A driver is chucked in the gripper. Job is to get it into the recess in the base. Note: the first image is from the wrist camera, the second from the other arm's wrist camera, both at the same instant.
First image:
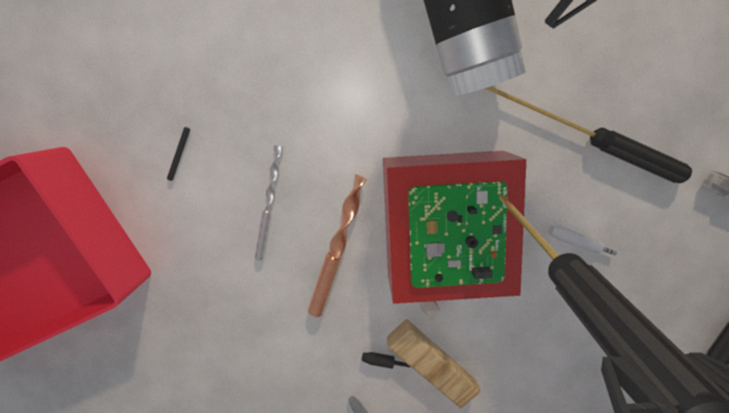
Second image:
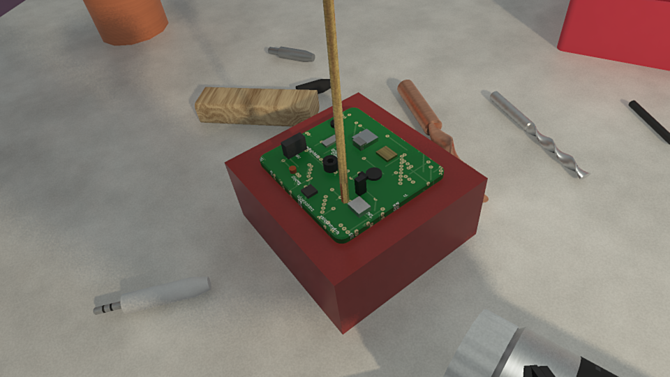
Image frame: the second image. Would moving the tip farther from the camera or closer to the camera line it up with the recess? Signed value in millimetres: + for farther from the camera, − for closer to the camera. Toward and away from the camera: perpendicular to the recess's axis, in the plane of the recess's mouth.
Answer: +33.0

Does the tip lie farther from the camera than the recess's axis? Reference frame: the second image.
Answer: no
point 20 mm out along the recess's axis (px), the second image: (325, 124)
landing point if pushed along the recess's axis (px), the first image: (496, 193)
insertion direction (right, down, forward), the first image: [-0.02, -0.25, 0.97]
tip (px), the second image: (345, 201)
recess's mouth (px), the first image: (472, 243)
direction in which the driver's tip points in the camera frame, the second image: [0.08, 0.75, 0.65]
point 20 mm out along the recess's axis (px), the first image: (482, 255)
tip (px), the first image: (501, 196)
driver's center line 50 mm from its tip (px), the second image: (335, 83)
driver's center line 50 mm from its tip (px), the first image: (532, 231)
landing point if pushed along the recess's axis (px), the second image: (346, 214)

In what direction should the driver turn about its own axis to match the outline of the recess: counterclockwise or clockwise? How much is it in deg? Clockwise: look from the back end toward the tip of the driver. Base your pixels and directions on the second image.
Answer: Hard to tell from this view: probably between 30 degrees clockwise and 17 degrees counterclockwise. A closer look or another angle would help.
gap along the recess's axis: 8.1 mm

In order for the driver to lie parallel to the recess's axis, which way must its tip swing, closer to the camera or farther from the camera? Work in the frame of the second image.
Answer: farther

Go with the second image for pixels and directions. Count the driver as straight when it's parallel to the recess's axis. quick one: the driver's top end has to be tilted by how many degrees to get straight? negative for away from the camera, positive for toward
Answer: +5°
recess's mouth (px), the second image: (330, 160)

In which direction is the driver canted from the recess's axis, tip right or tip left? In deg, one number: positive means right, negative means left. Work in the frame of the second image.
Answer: -1
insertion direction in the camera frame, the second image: [0.09, 0.69, 0.72]

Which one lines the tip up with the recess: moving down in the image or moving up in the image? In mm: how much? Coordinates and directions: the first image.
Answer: down, 31.0 mm

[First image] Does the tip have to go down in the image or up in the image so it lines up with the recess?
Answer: down
